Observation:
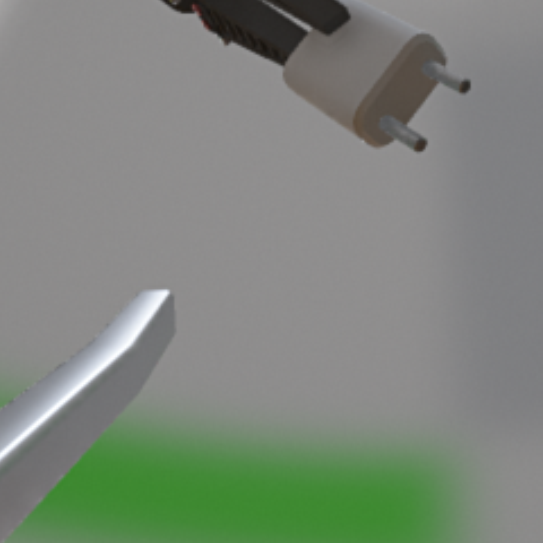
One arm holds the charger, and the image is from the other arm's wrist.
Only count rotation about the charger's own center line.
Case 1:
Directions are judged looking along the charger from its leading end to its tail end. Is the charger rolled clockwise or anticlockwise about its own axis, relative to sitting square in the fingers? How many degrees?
Anticlockwise, 17.4 degrees

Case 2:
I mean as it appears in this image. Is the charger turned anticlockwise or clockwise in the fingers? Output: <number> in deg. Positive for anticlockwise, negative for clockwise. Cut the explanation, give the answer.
+17.4

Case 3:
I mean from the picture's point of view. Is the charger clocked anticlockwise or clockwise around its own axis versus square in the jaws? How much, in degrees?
Anticlockwise, 17.4 degrees

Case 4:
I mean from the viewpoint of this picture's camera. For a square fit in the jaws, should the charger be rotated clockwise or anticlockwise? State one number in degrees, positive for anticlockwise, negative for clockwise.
-17.4
